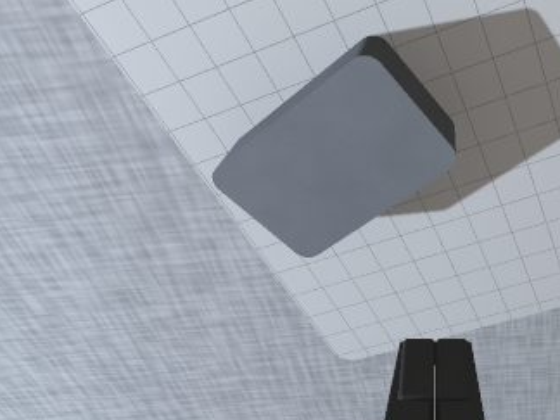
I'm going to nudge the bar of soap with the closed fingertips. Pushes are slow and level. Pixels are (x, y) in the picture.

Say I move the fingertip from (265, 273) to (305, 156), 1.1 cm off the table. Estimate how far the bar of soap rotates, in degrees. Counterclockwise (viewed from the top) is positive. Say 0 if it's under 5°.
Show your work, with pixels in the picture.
In the picture, it goes mostly up.
The center of mass is at (338, 153).
The push's line passes left of the center of mass.
Pushing up, left of the center of mass, turns it clockwise.
Answer: -8
